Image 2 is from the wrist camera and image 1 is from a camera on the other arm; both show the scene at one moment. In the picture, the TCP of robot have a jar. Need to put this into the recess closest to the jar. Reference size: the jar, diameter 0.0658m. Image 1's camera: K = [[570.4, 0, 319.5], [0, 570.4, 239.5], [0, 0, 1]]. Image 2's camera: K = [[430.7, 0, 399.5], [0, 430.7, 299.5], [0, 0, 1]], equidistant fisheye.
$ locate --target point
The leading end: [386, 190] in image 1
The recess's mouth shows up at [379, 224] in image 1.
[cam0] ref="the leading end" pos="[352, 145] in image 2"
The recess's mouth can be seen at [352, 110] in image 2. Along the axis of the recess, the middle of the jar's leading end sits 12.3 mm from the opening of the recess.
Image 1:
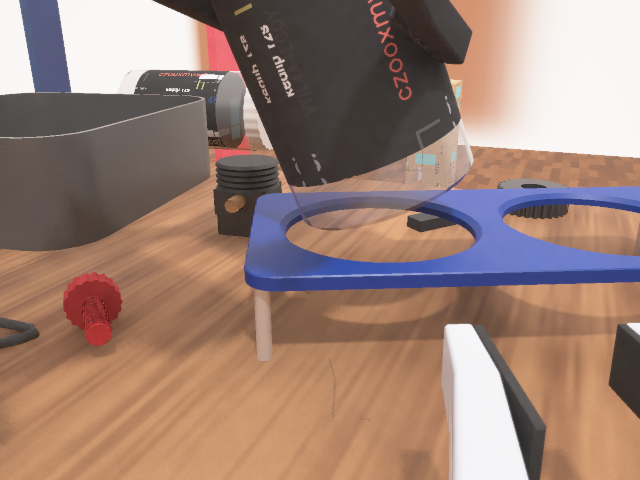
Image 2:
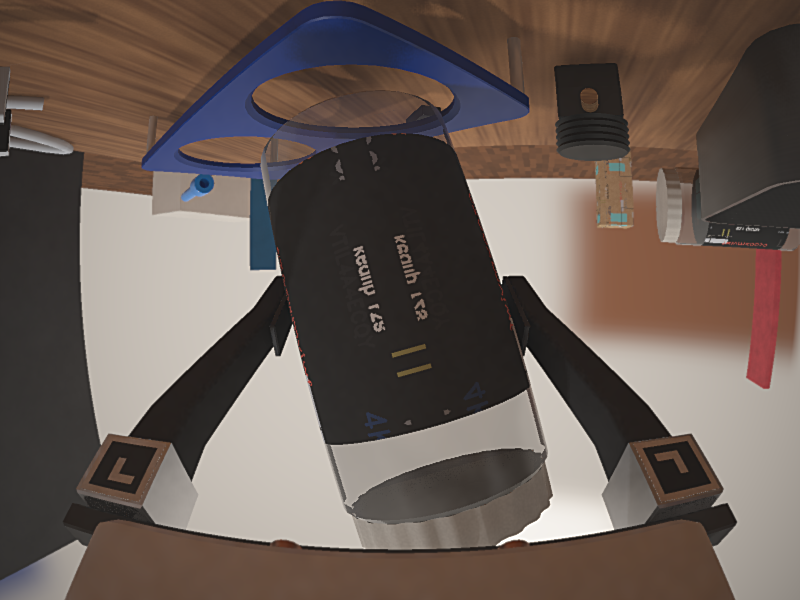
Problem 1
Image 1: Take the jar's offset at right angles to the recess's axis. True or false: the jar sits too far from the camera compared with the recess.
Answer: True
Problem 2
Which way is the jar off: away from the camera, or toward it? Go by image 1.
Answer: away
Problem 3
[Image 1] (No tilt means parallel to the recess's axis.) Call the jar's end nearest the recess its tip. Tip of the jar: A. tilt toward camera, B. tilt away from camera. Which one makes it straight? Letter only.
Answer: A
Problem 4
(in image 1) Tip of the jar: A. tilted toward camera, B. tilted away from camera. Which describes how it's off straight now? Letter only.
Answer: B
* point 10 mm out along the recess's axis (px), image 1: [380, 198]
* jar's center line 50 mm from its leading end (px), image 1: [339, 59]
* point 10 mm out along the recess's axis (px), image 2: [352, 136]
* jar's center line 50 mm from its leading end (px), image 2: [389, 278]
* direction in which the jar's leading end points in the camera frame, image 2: [-0.27, -0.95, 0.15]
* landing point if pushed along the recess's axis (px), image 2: [353, 113]
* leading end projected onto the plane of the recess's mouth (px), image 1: [385, 221]
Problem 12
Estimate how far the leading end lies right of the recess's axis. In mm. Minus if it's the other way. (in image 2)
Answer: 0.2
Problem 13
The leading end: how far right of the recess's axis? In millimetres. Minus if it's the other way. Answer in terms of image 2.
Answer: 0.2
